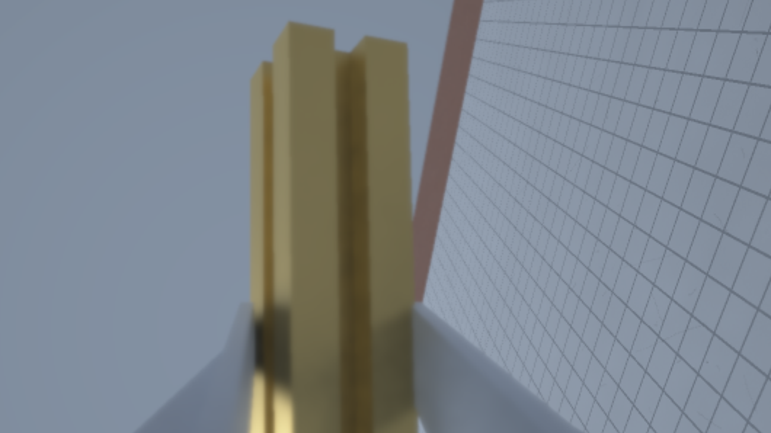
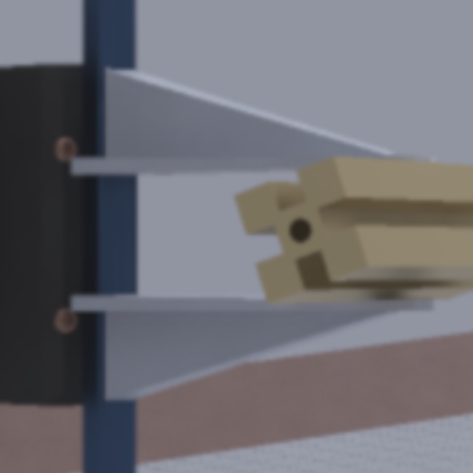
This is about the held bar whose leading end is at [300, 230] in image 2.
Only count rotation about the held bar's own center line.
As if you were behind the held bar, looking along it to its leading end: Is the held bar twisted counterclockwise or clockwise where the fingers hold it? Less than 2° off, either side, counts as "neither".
clockwise
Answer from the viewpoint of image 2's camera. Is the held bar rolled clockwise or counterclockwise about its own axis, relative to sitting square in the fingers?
counterclockwise
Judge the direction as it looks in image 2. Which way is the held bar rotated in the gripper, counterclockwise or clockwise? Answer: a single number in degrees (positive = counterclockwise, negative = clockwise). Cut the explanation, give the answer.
19
